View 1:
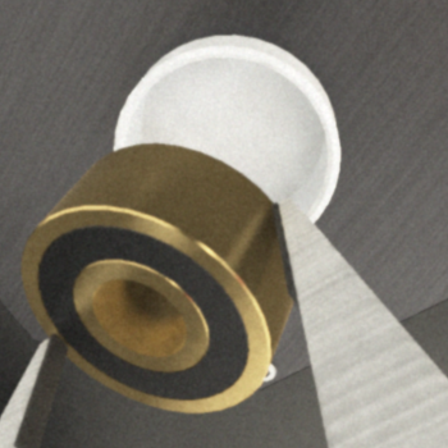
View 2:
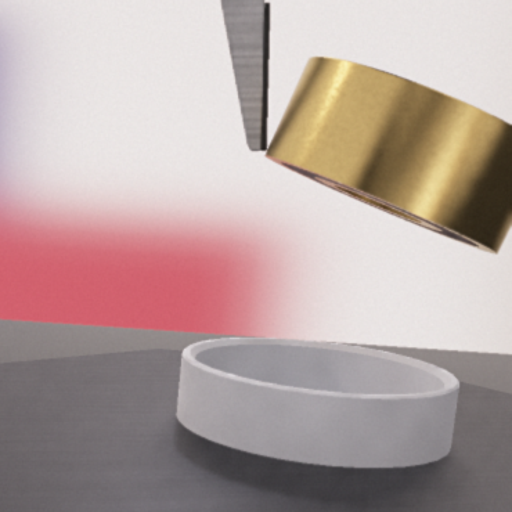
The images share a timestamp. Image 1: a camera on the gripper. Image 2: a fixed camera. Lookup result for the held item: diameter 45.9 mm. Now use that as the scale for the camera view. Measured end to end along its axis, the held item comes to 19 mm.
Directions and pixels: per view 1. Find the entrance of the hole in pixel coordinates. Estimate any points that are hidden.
[224, 159]
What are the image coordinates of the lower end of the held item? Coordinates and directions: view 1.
[182, 247]
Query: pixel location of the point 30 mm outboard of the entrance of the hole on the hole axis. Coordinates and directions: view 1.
[210, 216]
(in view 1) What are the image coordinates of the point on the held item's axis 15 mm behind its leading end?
[149, 301]
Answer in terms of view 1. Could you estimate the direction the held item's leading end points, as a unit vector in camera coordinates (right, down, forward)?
[0.36, -0.53, 0.77]
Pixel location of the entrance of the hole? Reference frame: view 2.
[317, 363]
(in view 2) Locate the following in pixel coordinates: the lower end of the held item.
[377, 204]
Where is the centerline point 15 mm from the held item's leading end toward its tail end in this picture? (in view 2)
[413, 128]
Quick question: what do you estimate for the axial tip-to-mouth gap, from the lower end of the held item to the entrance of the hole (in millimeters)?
31 mm
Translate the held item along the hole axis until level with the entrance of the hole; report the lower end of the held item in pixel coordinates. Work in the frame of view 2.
[358, 364]
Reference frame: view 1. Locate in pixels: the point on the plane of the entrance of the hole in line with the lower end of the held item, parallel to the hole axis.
[201, 184]
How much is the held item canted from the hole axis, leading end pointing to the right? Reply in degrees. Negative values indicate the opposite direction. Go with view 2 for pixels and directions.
-19
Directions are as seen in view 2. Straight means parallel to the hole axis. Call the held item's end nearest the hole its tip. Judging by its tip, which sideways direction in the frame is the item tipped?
Left
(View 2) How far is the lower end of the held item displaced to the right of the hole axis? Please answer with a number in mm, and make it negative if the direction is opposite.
8
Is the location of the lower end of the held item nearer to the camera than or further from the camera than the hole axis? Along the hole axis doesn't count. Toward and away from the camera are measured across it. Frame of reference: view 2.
Further
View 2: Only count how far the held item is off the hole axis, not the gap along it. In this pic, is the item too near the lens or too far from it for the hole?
Too far
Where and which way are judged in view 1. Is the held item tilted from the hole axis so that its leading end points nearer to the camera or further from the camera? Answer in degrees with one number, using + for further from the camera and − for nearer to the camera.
-16
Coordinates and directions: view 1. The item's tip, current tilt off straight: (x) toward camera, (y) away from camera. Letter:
x
